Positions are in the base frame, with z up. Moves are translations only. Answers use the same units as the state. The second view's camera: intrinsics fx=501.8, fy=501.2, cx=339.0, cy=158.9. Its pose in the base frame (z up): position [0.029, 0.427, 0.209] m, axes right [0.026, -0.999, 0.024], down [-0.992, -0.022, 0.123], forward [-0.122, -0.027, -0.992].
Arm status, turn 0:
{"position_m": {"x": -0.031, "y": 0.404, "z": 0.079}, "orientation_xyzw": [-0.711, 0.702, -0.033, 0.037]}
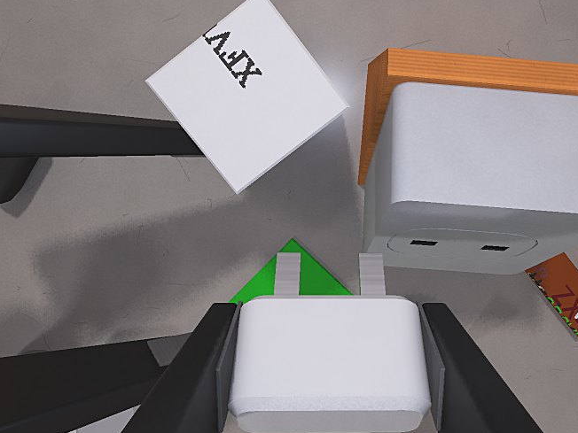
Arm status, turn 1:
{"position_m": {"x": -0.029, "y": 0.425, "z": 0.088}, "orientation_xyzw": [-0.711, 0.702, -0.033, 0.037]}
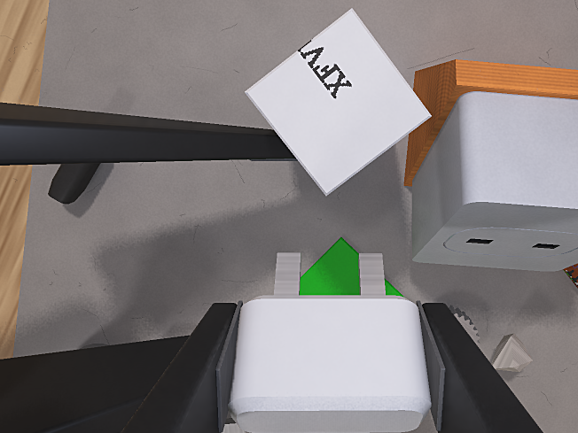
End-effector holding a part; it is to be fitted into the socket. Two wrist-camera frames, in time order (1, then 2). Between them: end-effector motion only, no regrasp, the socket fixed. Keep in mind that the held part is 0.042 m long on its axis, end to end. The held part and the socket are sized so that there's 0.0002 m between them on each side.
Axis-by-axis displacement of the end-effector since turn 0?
{"x": 0.002, "y": 0.021, "z": 0.009}
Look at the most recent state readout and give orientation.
[-0.711, 0.702, -0.033, 0.037]
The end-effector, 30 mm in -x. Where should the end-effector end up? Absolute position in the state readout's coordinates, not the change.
{"x": -0.059, "y": 0.425, "z": 0.088}
